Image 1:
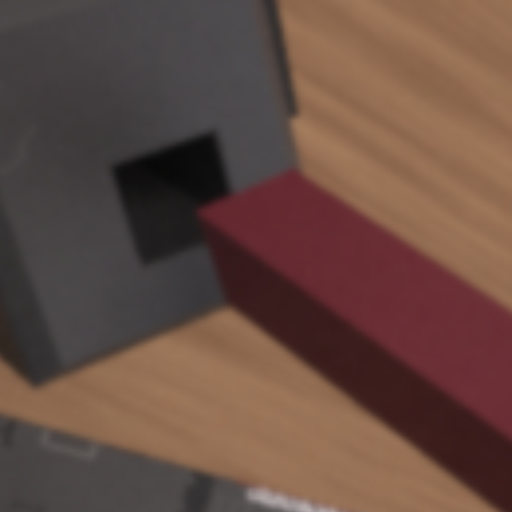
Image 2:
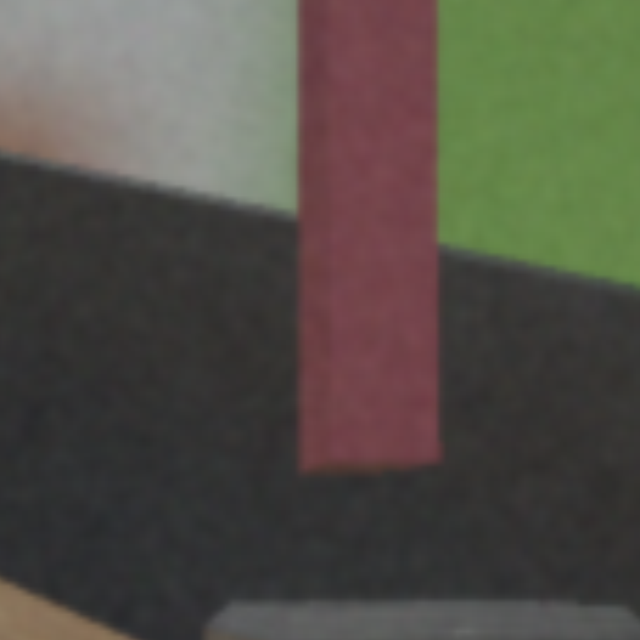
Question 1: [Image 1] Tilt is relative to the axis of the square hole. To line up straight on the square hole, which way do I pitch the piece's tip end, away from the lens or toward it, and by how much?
Away from the lens, 2°
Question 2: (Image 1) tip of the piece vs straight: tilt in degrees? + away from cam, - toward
-2°
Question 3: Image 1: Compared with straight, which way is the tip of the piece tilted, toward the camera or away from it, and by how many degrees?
Toward the camera, 2°
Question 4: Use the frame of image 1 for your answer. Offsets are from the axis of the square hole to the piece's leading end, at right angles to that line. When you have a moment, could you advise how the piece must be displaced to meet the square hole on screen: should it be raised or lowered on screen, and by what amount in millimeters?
Lowered, 1.3 mm
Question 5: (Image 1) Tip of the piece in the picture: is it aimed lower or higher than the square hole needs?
higher
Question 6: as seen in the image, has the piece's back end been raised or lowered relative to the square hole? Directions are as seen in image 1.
it's been lowered.
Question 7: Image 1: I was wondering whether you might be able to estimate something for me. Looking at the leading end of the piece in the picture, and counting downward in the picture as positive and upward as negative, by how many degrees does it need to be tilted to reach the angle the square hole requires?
+2°
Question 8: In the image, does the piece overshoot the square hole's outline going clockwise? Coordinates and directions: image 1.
No.
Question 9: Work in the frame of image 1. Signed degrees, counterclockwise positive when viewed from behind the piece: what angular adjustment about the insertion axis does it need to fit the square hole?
-4
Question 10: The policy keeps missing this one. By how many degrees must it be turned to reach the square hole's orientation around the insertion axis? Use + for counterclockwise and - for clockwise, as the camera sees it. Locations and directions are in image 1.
-4°
